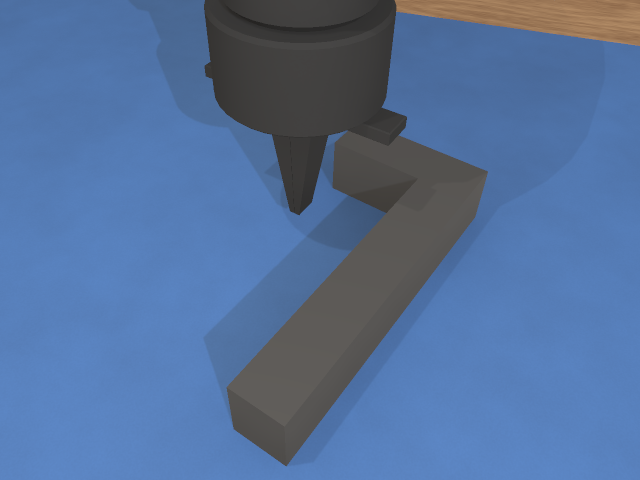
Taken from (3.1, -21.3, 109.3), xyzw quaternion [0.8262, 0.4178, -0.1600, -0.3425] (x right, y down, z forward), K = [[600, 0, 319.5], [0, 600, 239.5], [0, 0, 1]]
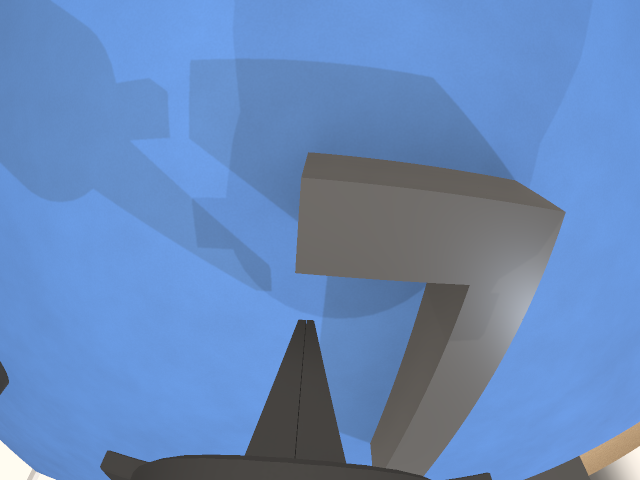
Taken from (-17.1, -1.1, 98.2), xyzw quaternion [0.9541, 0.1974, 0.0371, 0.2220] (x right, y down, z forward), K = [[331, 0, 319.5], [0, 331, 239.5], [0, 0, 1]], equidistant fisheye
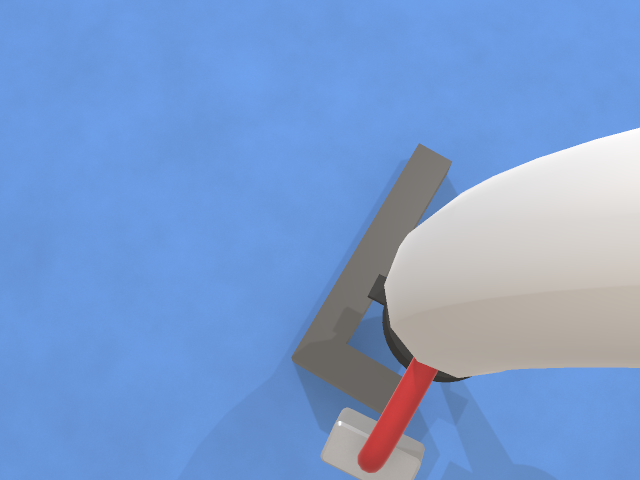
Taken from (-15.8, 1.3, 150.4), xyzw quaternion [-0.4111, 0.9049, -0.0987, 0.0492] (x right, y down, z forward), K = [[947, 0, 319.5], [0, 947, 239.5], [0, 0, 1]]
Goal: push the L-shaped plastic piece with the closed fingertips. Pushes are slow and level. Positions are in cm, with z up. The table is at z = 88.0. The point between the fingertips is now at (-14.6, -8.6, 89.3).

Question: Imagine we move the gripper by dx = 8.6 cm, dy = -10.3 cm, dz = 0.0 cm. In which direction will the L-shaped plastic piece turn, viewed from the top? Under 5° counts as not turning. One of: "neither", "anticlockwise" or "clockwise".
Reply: neither

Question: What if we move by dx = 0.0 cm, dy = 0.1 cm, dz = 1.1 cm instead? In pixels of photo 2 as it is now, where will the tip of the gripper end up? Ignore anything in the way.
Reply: (305, 349)

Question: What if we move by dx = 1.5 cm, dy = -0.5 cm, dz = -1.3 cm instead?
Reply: (336, 329)

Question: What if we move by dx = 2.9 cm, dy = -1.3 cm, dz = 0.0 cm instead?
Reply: (362, 373)
